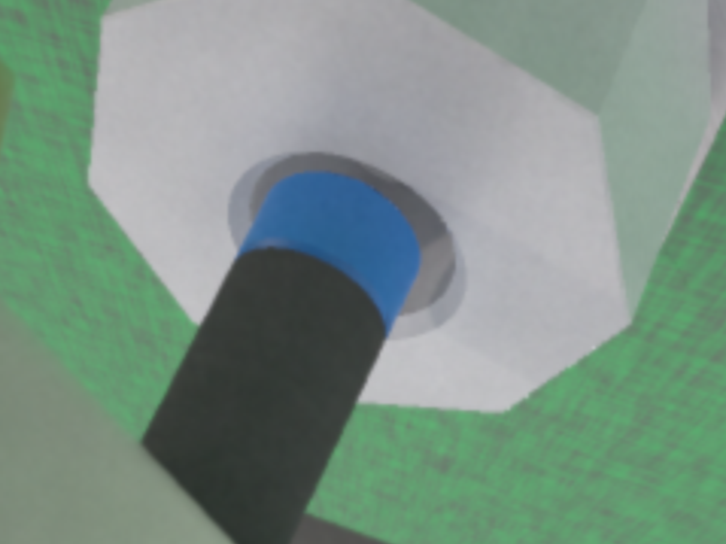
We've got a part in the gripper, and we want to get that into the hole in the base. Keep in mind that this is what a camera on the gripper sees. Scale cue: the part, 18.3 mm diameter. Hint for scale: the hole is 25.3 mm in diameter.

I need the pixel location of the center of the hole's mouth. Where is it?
(342, 257)
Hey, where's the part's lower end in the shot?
(343, 233)
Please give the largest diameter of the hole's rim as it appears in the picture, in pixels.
220 px
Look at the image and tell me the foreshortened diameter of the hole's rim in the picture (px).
142 px
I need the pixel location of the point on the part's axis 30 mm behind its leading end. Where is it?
(226, 470)
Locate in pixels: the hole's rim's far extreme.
(316, 313)
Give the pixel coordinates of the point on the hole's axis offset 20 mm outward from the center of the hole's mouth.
(274, 403)
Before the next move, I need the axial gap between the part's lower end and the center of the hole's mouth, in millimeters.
2 mm
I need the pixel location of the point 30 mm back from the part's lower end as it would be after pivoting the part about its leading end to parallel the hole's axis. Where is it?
(232, 472)
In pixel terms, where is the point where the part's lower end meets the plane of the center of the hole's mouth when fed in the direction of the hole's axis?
(349, 221)
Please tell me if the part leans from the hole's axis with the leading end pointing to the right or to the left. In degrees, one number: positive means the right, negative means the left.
1
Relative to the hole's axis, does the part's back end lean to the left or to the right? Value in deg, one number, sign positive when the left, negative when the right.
1
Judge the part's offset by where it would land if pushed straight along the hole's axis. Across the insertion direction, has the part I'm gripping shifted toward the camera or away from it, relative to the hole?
It has shifted toward the camera.
